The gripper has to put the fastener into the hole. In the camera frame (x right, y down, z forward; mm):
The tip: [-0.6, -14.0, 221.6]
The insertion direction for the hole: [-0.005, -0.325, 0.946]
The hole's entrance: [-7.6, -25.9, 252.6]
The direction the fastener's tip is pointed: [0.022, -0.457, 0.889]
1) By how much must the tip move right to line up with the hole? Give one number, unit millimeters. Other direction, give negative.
-6.8

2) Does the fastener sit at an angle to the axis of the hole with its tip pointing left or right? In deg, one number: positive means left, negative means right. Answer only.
-2

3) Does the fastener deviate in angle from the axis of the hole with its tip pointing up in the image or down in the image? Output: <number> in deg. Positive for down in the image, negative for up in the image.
-8

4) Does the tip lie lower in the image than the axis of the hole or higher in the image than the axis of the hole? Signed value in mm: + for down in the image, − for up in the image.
1.2
